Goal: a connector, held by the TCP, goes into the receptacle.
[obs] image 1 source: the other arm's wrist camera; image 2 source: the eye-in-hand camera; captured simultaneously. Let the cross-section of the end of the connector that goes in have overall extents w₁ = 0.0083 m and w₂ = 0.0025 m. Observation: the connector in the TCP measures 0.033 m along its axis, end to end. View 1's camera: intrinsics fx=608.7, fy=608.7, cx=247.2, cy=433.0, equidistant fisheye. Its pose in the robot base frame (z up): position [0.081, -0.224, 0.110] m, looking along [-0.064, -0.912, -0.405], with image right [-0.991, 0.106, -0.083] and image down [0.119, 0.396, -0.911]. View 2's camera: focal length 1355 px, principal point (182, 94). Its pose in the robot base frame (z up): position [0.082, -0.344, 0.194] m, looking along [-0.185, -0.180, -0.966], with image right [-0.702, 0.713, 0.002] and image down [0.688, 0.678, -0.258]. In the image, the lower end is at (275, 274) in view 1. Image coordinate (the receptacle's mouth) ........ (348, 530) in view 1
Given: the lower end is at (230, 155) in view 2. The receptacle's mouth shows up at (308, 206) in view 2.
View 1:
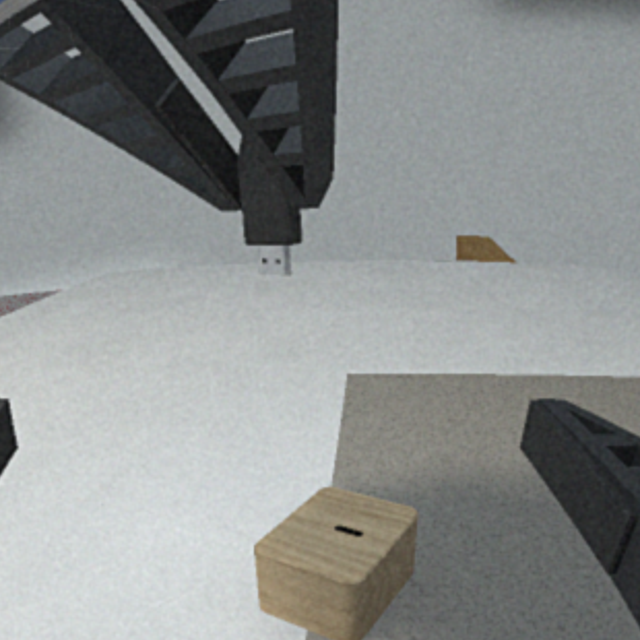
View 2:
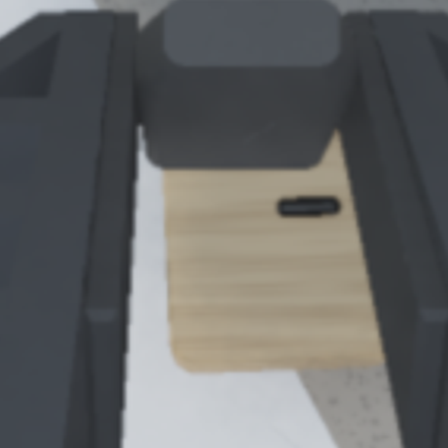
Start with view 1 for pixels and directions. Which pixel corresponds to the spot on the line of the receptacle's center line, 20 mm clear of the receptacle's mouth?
(348, 463)

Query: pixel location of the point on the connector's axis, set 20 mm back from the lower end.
(268, 185)

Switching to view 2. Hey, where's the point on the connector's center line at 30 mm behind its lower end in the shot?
(249, 45)

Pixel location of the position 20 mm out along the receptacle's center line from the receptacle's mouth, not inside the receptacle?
(324, 175)

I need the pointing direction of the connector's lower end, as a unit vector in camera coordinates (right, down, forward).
[0.00, 0.26, 0.97]

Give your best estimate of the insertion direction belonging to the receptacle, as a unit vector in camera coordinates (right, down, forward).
[0.00, 0.26, 0.97]

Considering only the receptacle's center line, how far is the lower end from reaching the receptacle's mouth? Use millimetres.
67.4 mm

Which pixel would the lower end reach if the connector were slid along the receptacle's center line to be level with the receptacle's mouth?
(211, 268)

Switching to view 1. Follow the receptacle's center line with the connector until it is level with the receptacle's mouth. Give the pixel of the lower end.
(292, 531)

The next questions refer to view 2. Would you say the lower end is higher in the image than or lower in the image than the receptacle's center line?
Lower
